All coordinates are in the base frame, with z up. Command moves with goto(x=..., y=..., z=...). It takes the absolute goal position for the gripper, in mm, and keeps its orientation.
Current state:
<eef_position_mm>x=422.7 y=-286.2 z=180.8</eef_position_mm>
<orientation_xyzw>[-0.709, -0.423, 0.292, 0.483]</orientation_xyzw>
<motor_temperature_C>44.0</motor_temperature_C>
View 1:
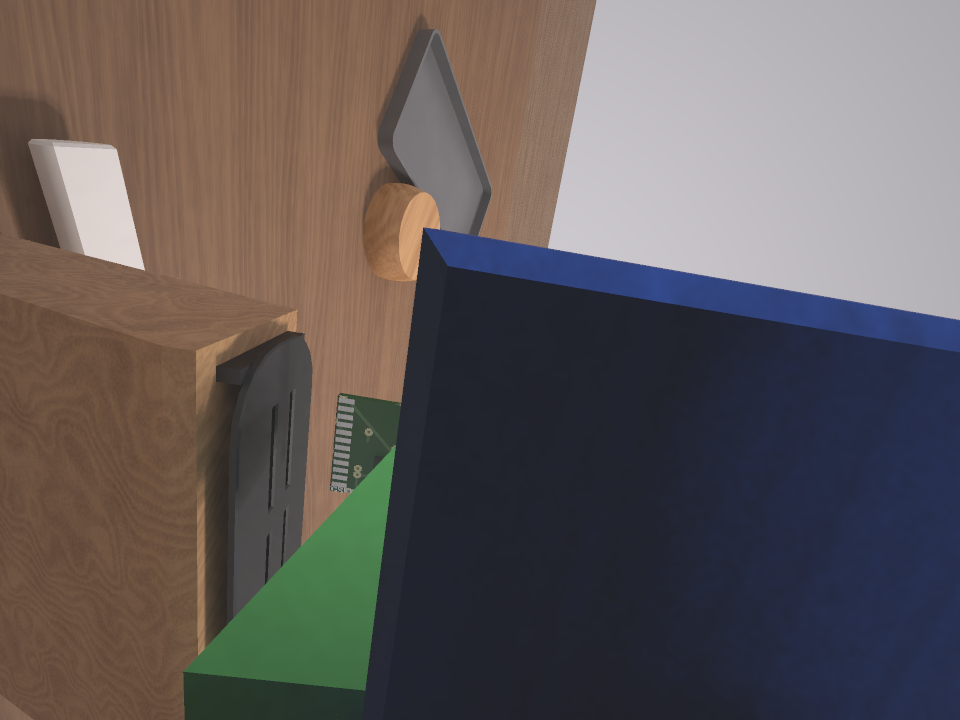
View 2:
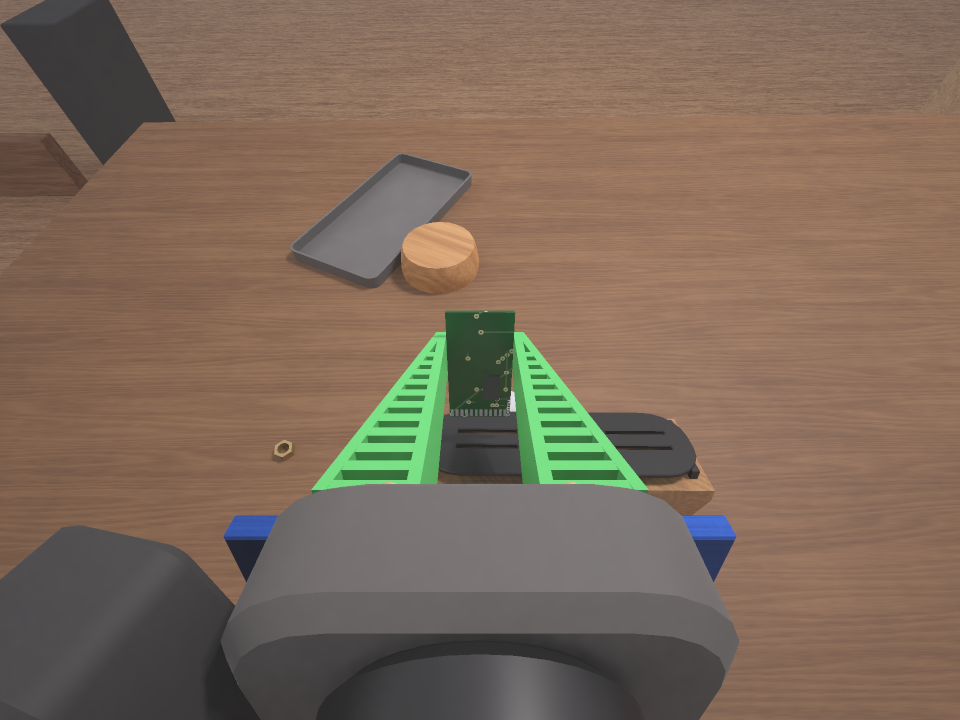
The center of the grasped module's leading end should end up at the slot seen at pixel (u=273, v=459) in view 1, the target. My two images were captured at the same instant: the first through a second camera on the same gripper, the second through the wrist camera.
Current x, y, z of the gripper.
x=422.7 y=-286.2 z=180.8
